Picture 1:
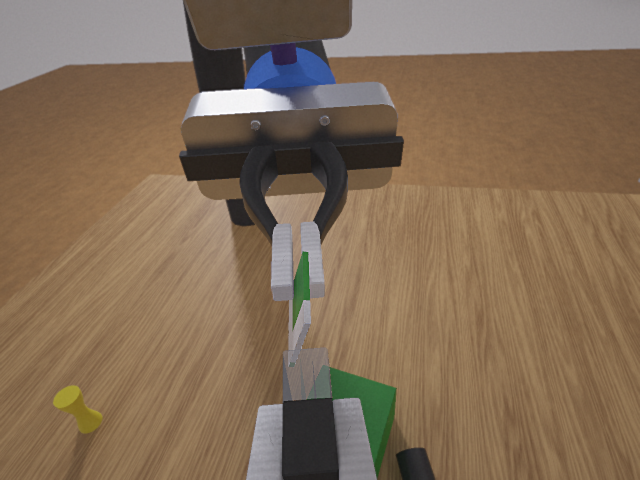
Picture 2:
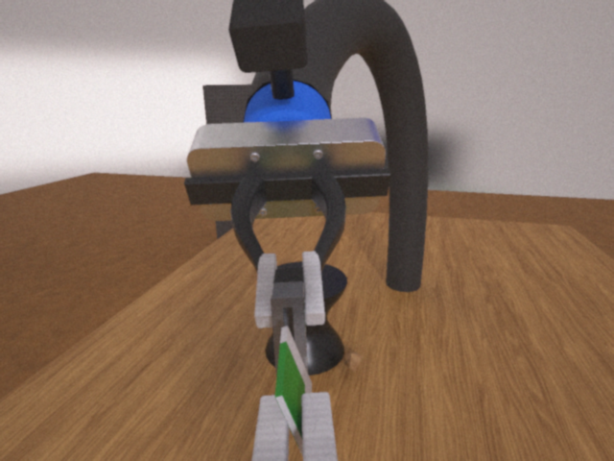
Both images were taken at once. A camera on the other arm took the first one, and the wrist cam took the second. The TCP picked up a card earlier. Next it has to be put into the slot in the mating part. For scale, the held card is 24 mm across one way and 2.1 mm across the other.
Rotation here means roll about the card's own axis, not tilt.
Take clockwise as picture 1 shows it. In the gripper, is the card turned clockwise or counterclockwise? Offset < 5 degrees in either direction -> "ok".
clockwise
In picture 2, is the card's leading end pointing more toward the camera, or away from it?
away
